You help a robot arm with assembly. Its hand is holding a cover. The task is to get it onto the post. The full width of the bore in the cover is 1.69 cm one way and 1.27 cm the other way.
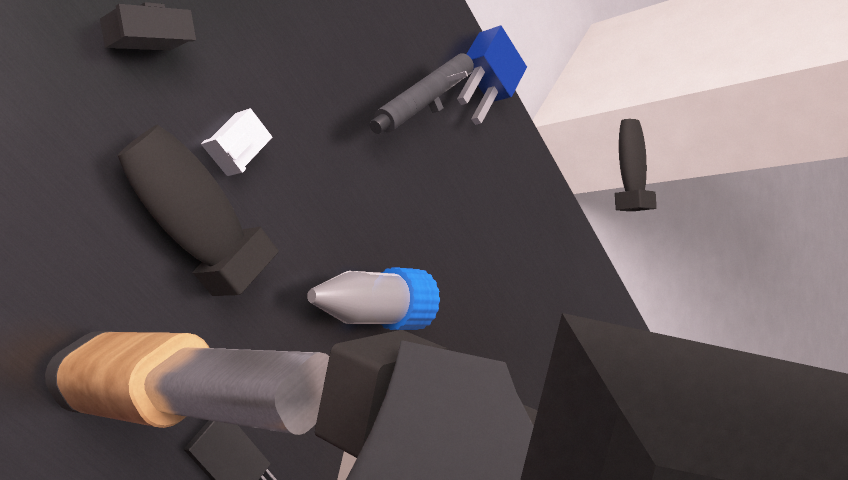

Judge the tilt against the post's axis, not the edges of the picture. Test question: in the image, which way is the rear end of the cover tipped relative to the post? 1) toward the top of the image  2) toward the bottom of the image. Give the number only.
2
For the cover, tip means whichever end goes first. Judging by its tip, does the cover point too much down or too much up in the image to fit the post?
up
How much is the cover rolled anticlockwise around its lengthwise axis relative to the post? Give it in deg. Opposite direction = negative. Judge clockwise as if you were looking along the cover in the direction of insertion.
-28
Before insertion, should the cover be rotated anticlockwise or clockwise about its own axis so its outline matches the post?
anticlockwise
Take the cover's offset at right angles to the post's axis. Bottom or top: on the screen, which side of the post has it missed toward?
top
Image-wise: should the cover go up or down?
Down
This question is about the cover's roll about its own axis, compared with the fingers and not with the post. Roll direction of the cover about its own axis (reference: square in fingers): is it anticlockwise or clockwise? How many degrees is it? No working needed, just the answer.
0°
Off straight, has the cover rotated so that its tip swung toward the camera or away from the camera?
Toward the camera
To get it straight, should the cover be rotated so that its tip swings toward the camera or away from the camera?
Away from the camera
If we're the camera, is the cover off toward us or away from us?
toward us
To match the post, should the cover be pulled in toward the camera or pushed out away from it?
Pushed out
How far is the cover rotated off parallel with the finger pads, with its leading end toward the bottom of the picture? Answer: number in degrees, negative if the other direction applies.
0
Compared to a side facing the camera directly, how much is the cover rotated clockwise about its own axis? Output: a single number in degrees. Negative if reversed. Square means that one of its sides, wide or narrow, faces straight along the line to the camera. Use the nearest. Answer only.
-25
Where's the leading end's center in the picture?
(360, 379)
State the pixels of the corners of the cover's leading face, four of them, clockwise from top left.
(330, 343), (403, 328), (386, 410), (312, 437)
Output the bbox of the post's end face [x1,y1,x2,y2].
[275, 353, 342, 434]
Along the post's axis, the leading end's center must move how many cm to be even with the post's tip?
1.44 cm
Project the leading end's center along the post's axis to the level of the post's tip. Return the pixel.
(309, 375)
